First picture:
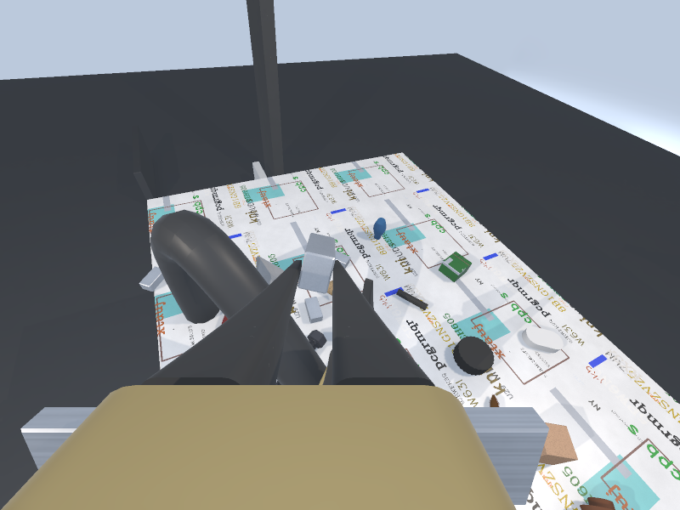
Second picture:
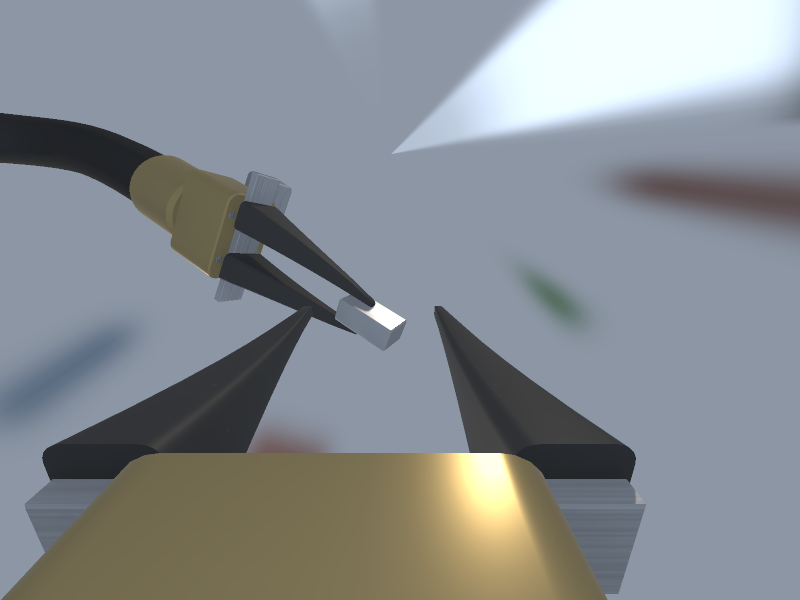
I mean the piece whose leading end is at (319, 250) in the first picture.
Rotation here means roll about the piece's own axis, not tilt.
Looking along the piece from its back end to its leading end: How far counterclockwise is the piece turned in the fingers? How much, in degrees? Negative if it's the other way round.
-13.4
